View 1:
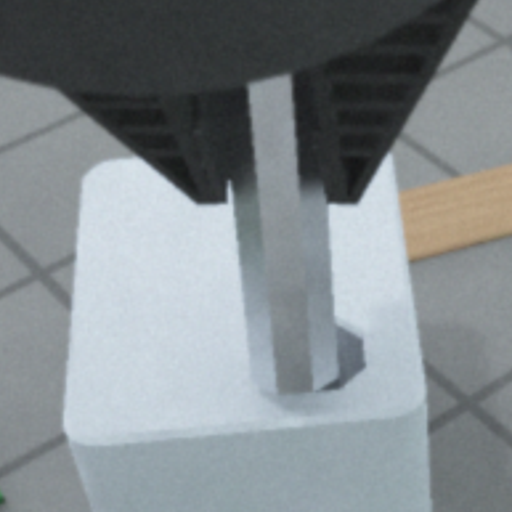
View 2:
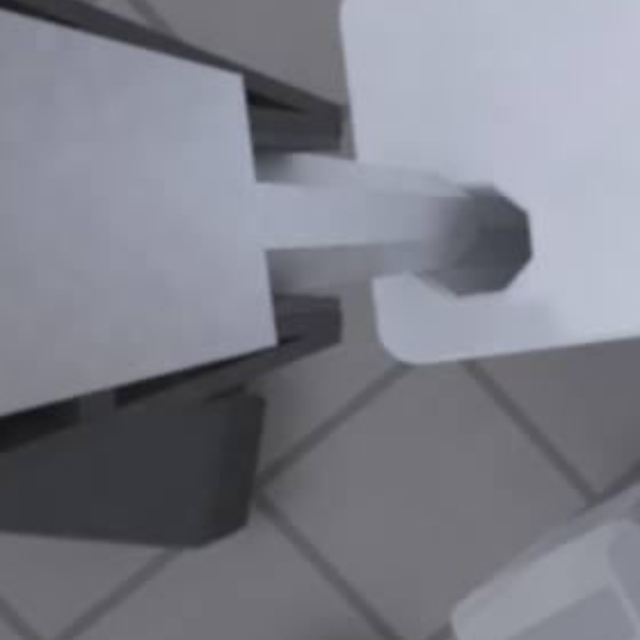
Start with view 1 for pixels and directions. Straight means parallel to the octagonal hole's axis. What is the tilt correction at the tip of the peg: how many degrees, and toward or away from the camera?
11° away from the camera
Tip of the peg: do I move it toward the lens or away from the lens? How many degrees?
Away from the lens, 11°
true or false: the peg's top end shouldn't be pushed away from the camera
true
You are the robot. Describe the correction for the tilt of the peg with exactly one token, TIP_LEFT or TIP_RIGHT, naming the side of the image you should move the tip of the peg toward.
TIP_RIGHT
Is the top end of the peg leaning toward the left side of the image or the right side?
Right side
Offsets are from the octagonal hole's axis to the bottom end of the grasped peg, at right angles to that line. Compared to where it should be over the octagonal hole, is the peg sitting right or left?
left
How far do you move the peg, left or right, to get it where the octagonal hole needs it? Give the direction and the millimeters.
3 mm right
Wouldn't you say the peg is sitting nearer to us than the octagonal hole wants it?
Yes
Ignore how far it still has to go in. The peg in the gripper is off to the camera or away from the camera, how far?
To the camera, 4 mm.
